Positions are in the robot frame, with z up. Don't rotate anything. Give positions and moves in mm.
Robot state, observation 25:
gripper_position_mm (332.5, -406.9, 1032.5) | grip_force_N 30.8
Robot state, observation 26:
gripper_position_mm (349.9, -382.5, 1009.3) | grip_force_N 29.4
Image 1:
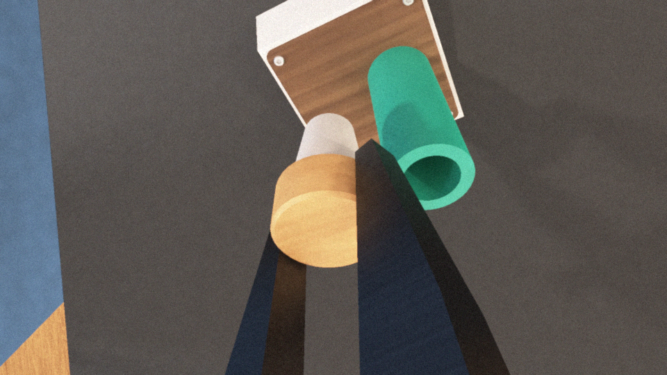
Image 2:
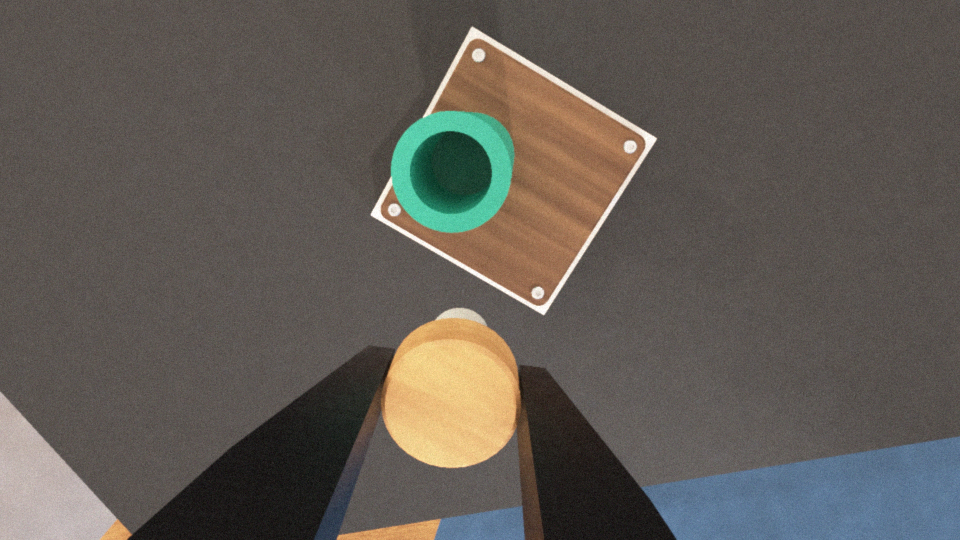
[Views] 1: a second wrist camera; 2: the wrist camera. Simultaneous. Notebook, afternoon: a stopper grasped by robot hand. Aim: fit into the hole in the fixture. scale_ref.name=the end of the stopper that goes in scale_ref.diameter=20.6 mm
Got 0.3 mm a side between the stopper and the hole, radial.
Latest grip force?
29.4 N
